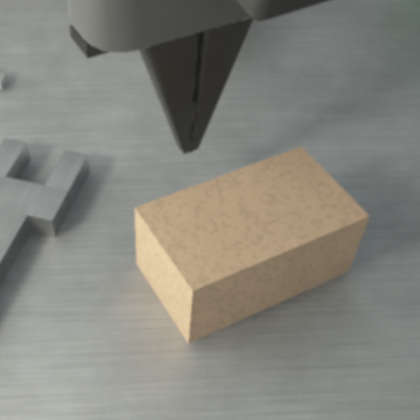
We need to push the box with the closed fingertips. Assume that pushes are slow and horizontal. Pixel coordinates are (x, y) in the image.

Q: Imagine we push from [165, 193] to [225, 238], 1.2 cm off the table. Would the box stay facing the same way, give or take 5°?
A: Yes
